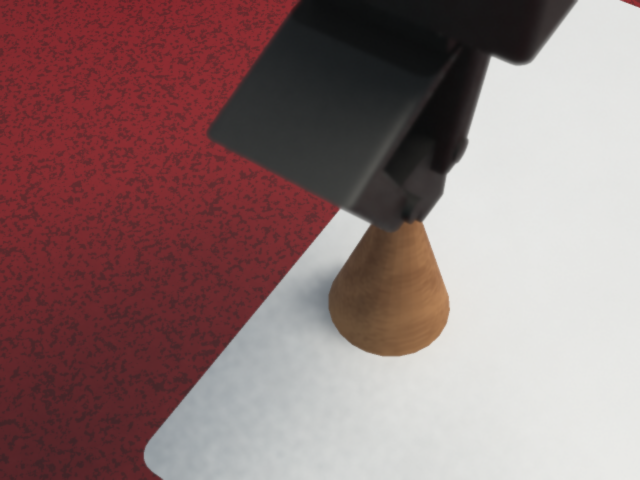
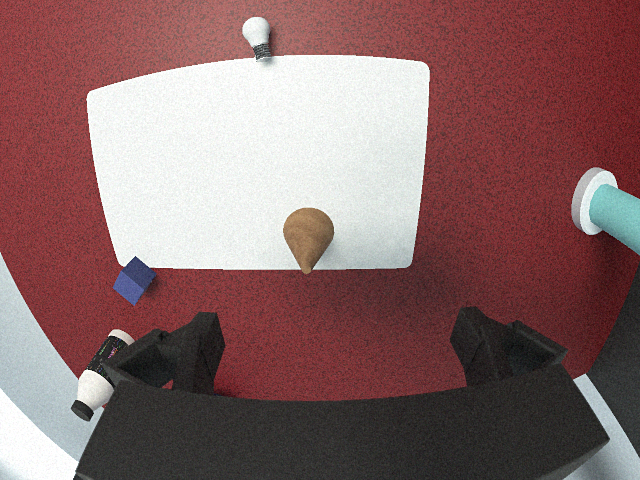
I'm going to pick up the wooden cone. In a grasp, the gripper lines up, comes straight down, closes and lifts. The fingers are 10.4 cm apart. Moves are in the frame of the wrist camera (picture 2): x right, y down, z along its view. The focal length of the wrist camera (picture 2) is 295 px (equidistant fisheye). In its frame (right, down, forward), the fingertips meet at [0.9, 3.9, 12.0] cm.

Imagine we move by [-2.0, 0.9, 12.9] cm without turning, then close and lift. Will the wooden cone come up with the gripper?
No

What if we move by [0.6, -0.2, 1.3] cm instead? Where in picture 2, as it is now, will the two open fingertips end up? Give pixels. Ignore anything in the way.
[240, 318] and [453, 313]

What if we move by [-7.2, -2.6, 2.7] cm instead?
[124, 261] and [299, 264]

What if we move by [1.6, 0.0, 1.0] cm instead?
[262, 325] and [474, 316]

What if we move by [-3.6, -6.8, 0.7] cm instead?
[158, 181] and [376, 174]
